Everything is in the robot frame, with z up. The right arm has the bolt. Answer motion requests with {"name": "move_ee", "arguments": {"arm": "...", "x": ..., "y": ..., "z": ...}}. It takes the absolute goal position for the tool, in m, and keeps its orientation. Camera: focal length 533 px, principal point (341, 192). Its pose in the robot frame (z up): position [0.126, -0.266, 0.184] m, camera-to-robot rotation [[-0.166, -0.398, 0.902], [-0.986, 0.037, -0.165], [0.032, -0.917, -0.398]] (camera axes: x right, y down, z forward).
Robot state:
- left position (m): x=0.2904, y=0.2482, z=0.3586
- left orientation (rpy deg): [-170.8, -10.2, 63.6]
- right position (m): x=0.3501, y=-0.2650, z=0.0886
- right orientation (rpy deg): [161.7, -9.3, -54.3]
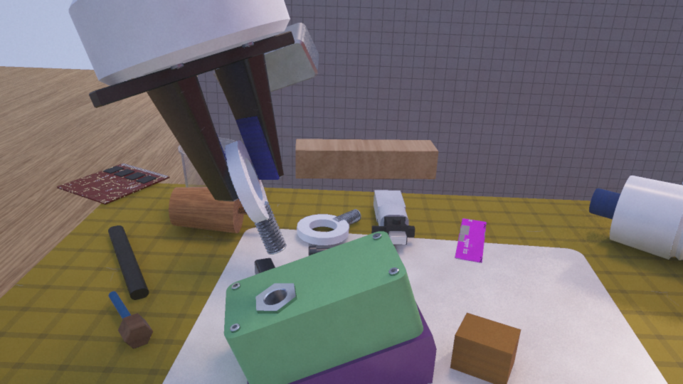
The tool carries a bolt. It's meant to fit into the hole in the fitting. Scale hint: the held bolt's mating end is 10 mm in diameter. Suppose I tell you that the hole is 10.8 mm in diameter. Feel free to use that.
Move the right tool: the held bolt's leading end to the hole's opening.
{"name": "move_ee", "arguments": {"arm": "right", "x": 0.3358, "y": -0.2631, "z": 0.0723}}
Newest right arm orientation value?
[161.7, -9.3, -54.3]
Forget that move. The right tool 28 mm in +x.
{"name": "move_ee", "arguments": {"arm": "right", "x": 0.3781, "y": -0.2650, "z": 0.0886}}
